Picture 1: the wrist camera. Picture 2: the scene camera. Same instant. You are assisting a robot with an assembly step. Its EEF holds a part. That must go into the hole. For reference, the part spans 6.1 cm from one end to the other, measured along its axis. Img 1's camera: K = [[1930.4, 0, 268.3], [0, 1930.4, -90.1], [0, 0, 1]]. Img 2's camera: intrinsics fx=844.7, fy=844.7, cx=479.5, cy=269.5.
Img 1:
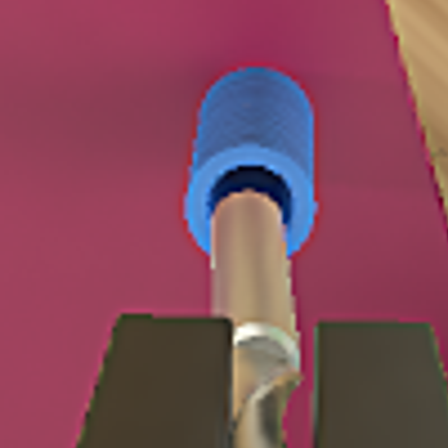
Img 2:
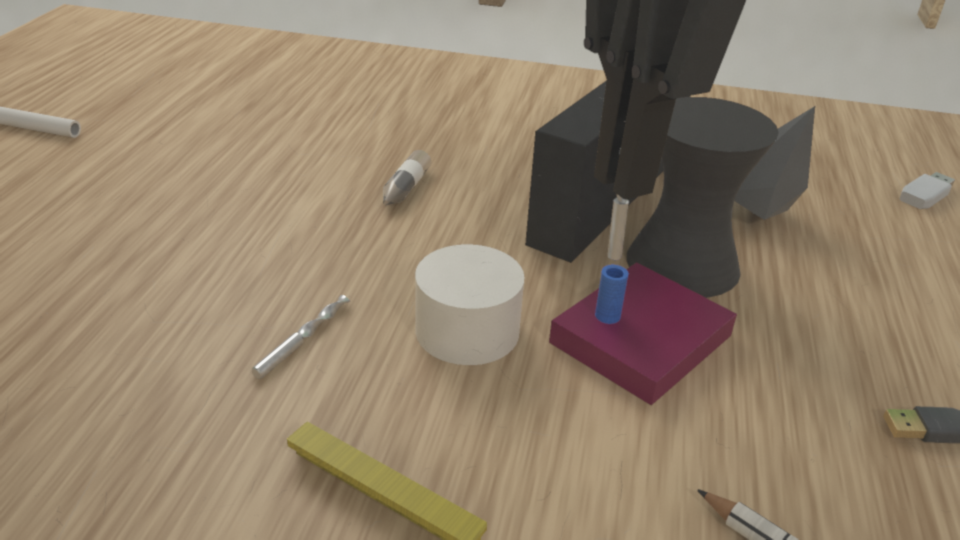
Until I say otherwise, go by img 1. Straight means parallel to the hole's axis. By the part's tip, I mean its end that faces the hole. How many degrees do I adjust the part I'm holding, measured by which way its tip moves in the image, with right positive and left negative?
3°
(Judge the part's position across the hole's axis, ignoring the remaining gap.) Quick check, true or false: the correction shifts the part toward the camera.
False
